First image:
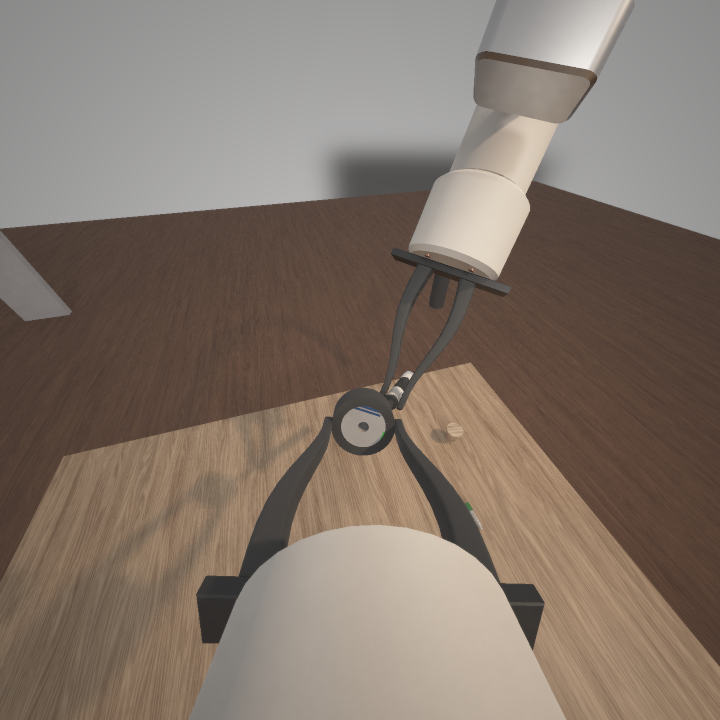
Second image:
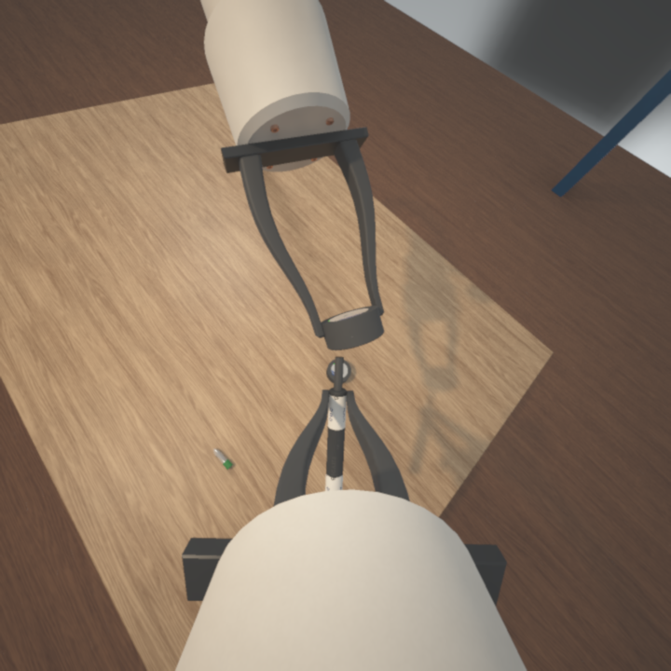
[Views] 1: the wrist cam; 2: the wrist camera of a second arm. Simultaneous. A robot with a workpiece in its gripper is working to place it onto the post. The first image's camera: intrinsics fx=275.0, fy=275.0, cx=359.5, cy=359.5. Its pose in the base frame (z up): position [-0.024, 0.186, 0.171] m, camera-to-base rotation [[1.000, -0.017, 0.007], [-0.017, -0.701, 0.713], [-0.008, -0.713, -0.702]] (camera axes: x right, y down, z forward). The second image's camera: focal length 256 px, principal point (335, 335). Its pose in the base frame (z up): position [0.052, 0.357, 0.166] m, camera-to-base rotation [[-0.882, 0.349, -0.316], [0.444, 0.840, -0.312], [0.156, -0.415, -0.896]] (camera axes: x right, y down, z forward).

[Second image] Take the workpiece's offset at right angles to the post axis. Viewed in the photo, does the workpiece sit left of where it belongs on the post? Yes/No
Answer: No

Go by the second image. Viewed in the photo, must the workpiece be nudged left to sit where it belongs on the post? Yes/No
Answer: Yes

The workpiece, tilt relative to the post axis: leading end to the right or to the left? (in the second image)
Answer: right

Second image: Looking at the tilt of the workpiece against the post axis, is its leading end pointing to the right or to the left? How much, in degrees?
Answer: right, 19°

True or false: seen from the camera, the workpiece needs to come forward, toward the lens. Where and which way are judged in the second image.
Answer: True

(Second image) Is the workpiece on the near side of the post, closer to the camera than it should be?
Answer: No

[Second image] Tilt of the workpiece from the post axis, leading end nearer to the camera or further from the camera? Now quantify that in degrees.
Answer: further, 7°

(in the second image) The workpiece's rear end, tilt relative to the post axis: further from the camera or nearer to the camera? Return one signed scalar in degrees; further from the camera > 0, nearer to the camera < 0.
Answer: -7

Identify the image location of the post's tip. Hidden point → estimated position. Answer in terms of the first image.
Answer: (382, 413)

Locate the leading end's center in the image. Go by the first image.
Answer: (362, 415)

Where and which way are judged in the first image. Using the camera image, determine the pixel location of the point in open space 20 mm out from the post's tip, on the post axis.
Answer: (375, 423)

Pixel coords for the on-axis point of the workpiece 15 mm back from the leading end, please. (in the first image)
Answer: (363, 424)

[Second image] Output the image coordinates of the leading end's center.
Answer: (355, 339)

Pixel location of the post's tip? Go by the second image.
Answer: (339, 357)

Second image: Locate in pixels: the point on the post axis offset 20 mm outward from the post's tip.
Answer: (340, 330)

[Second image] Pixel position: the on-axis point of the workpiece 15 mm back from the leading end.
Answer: (350, 320)

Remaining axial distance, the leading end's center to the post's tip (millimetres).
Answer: 13.5 mm

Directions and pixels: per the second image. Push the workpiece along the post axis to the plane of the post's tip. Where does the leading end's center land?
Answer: (354, 357)

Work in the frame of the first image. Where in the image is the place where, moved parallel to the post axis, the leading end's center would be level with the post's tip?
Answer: (368, 408)

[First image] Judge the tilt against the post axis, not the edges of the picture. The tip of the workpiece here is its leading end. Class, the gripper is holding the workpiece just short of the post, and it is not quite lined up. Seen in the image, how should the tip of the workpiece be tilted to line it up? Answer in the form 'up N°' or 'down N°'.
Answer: down 2°

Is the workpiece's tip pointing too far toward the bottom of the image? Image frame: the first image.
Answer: No
